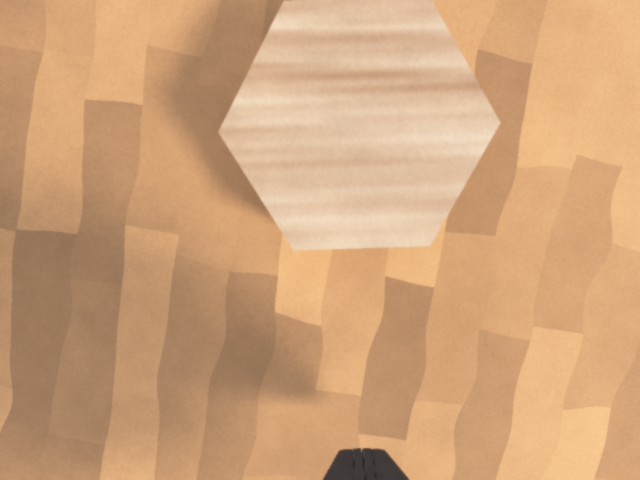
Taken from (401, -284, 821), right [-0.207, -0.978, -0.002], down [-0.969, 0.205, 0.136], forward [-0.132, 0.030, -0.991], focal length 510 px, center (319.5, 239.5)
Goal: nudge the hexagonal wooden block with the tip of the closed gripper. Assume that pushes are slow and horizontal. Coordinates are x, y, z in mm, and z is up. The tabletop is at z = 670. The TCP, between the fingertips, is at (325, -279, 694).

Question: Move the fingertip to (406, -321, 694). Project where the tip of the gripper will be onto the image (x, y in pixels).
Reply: (463, 120)

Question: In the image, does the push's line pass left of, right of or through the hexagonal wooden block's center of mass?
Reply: Right of it

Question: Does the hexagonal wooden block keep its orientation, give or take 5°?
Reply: No

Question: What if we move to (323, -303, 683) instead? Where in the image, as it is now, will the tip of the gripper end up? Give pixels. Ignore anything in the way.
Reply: (442, 427)

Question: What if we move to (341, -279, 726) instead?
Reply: (358, 472)

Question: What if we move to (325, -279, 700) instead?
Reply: (363, 468)
